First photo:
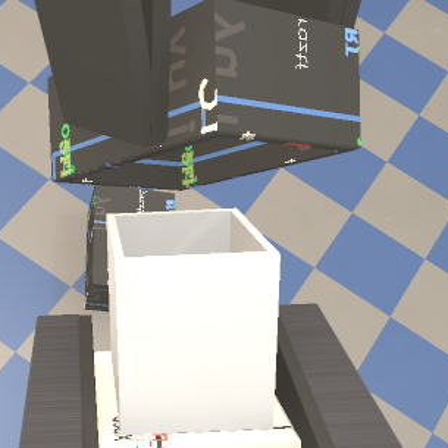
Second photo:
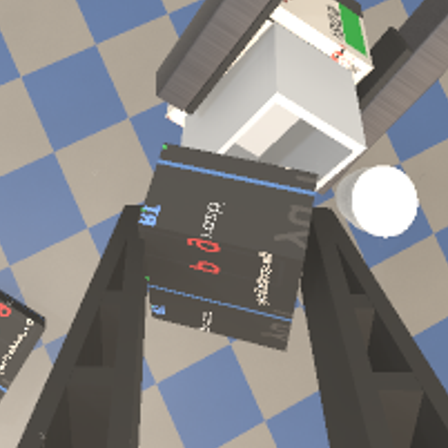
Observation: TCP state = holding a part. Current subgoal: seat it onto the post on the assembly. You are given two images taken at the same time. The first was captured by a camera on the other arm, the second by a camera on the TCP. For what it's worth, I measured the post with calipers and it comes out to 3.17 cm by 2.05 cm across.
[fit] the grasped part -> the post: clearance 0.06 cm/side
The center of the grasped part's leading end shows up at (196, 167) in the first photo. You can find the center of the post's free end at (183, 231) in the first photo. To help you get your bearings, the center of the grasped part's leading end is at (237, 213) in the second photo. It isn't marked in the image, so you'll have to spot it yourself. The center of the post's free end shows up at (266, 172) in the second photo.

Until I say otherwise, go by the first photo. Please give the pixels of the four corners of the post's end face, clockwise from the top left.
(106, 213), (236, 208), (280, 254), (115, 261)
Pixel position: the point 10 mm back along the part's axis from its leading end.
(194, 95)
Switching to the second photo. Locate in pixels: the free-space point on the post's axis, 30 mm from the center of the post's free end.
(268, 306)
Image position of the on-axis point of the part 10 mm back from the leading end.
(225, 263)
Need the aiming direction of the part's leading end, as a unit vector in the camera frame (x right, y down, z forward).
[0.27, -0.73, 0.63]
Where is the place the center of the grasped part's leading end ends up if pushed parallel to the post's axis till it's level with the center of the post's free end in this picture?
(238, 182)
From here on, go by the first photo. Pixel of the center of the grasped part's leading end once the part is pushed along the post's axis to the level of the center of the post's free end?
(196, 223)
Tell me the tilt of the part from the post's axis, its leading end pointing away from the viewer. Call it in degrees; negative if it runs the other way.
-18
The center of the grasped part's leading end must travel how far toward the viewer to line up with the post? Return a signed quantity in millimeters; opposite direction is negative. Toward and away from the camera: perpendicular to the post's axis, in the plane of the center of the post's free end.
5.8
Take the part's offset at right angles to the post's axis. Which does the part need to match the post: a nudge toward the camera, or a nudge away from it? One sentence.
It needs a nudge toward the camera.
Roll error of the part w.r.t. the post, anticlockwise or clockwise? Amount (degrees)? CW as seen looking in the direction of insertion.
34 deg anticlockwise
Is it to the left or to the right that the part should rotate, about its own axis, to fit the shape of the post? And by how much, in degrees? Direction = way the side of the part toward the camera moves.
34 deg left
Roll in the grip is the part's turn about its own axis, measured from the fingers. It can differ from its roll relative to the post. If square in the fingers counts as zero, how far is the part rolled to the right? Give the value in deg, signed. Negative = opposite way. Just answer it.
3
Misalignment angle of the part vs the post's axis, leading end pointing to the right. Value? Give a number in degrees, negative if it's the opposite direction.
2
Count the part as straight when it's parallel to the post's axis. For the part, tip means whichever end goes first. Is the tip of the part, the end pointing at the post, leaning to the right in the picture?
Yes
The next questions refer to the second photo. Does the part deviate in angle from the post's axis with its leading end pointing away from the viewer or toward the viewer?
Toward
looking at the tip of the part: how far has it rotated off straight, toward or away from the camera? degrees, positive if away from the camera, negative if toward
-14°
